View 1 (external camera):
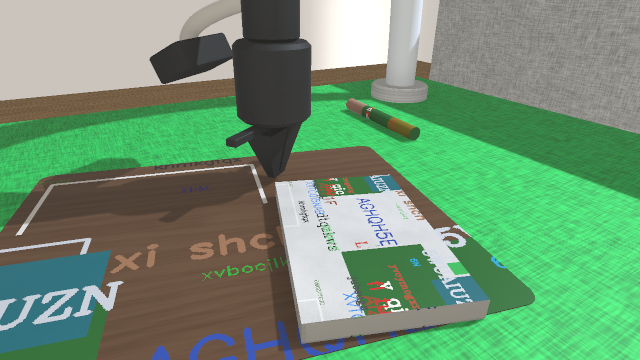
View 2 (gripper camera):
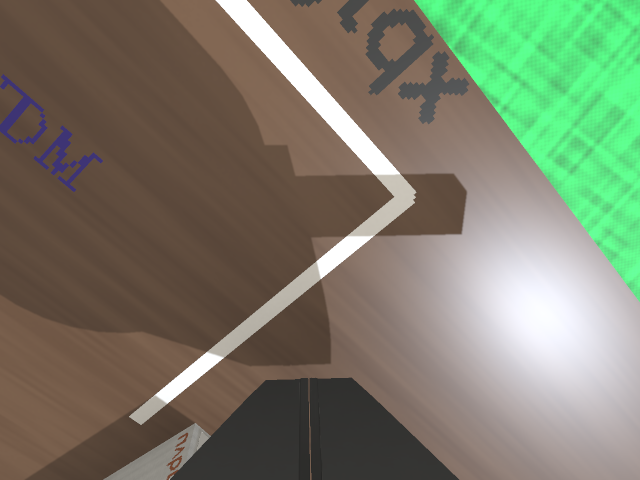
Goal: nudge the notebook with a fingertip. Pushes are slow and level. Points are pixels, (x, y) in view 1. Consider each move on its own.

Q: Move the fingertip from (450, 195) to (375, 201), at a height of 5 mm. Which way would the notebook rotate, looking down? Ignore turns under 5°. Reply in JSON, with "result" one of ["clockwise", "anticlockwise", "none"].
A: {"result": "anticlockwise"}

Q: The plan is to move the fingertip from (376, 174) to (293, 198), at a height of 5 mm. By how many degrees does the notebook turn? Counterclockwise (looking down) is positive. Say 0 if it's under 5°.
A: 17

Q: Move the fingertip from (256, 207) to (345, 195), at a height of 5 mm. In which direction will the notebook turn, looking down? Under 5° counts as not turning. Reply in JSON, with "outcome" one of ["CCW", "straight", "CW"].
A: {"outcome": "CW"}
